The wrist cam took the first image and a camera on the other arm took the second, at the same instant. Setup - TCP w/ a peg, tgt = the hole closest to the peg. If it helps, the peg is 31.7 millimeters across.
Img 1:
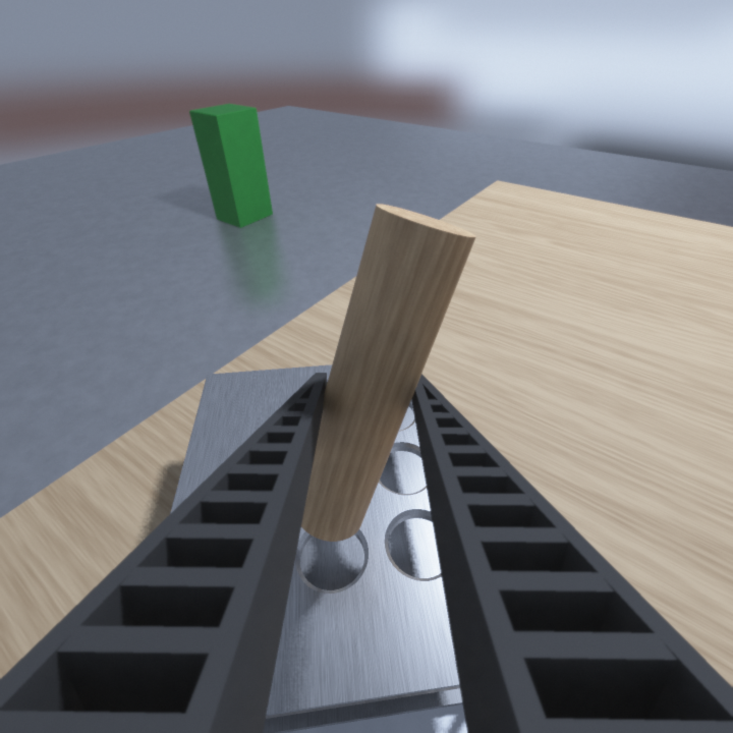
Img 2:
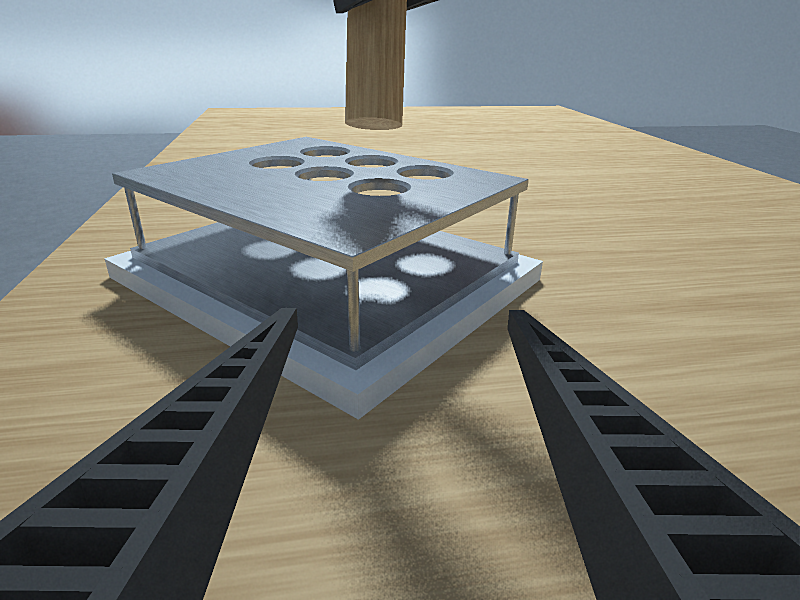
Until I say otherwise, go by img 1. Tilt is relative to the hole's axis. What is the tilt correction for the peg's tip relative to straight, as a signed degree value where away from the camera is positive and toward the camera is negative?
+11°

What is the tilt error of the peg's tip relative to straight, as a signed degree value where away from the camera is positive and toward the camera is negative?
-11°

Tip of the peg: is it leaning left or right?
Left.

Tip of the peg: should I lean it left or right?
Right.

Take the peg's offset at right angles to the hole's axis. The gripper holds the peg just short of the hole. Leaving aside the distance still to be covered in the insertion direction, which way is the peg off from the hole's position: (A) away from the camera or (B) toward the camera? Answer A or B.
A

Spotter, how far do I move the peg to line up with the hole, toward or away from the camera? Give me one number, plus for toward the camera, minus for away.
+4.7 mm

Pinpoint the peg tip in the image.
(328, 510)

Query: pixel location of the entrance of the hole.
(332, 553)

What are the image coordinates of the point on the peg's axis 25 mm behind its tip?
(342, 469)

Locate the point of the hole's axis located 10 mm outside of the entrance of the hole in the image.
(330, 544)

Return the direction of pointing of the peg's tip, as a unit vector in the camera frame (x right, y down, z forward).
[-0.27, 0.85, 0.45]

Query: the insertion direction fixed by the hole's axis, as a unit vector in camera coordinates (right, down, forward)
[0.00, 0.74, 0.67]

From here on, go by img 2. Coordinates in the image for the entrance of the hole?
(379, 186)

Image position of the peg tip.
(373, 124)

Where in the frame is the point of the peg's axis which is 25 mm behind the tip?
(375, 76)

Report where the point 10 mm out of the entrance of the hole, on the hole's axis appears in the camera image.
(379, 169)

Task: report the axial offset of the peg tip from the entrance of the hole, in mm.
33.9 mm

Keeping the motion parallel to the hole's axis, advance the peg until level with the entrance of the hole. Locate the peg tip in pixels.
(374, 184)

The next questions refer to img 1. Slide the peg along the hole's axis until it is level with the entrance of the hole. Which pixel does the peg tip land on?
(333, 543)

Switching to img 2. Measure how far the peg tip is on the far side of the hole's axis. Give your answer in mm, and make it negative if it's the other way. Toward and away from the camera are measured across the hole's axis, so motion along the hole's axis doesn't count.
3.6

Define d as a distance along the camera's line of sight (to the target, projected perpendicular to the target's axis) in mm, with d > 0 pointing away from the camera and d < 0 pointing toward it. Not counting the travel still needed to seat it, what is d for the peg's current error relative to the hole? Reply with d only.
3.6

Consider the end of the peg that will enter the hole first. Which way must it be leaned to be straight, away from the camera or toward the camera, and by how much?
Away from the camera, 21°
